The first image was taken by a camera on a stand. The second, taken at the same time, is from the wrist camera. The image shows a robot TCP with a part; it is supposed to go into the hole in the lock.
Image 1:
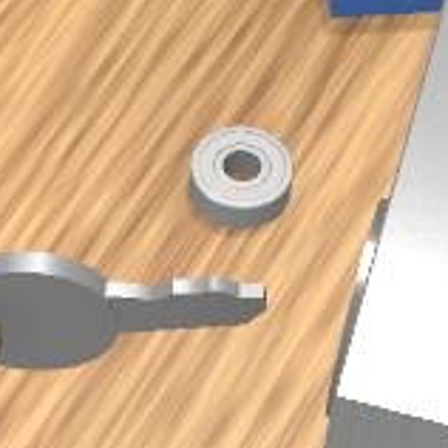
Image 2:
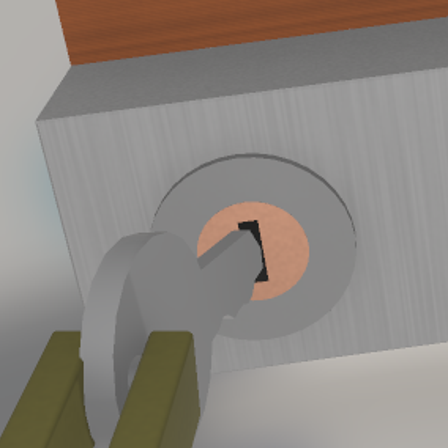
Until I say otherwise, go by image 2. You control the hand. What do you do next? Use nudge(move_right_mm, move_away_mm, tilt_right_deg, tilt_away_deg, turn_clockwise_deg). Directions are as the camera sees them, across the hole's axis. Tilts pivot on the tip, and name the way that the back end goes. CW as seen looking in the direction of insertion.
nudge(-0.1, 5.0, 17, 8, -1)
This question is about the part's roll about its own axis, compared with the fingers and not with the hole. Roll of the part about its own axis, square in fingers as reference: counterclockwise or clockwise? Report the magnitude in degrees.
Counterclockwise, 5°
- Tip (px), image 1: [265, 296]
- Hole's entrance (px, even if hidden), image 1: [353, 306]
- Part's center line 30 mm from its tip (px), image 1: [30, 312]
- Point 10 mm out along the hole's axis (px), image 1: [273, 286]
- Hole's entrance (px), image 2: [253, 251]
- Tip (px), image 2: [253, 258]
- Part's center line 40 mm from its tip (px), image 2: [104, 393]
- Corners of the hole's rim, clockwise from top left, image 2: [237, 222], [257, 219], [268, 280], [249, 283]
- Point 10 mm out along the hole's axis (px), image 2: [248, 289]
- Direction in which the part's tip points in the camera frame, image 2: [0.19, -0.19, 0.96]
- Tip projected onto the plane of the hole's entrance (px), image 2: [258, 218]
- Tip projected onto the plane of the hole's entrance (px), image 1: [351, 319]
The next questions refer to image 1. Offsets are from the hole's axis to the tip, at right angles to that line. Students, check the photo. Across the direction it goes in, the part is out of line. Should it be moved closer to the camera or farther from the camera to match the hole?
Closer
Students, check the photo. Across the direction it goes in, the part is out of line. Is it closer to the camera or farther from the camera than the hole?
Farther
